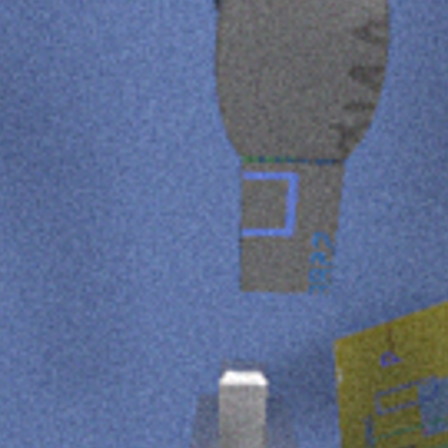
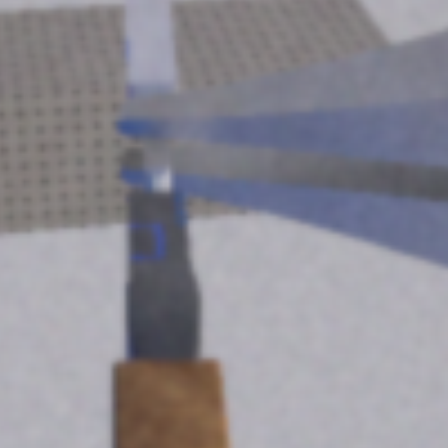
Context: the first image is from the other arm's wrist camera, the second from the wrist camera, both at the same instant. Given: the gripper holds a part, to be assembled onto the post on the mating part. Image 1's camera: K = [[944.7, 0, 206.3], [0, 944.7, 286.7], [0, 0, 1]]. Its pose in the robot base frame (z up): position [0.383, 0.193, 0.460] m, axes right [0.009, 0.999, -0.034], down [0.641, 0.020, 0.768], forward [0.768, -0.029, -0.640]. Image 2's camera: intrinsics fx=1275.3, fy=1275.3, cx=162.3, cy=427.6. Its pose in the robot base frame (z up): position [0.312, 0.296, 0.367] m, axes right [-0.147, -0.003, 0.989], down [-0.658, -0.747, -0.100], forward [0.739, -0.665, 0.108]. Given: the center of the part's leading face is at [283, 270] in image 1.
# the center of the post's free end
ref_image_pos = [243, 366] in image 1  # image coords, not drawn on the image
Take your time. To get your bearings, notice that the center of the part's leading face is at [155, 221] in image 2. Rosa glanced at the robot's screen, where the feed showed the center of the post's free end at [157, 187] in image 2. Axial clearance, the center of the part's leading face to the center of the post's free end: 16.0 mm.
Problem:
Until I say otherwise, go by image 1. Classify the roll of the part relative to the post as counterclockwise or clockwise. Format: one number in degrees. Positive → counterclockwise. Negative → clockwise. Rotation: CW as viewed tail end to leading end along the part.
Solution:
0

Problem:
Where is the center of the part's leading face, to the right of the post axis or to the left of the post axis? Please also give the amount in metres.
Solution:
right, 0.004 m

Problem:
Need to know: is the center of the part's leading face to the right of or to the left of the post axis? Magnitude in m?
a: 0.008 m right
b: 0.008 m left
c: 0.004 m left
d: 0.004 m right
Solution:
d

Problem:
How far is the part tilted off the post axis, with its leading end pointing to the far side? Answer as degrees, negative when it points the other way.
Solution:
0

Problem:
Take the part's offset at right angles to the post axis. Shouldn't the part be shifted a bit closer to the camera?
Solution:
Yes

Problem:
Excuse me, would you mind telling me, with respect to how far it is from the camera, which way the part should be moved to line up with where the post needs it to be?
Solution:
Nearer the camera
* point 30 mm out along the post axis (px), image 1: [249, 175]
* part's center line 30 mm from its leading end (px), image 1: [299, 32]
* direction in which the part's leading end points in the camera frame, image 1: [0.01, 0.72, 0.69]
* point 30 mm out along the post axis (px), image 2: [164, 303]
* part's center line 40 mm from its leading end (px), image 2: [166, 405]
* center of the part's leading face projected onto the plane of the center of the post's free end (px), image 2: [152, 163]
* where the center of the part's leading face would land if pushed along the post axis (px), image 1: [277, 363]

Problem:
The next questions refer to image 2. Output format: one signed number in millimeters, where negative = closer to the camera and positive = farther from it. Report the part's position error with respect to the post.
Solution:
-4

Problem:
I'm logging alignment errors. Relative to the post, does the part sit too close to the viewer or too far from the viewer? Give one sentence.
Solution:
It sits too close to the viewer.
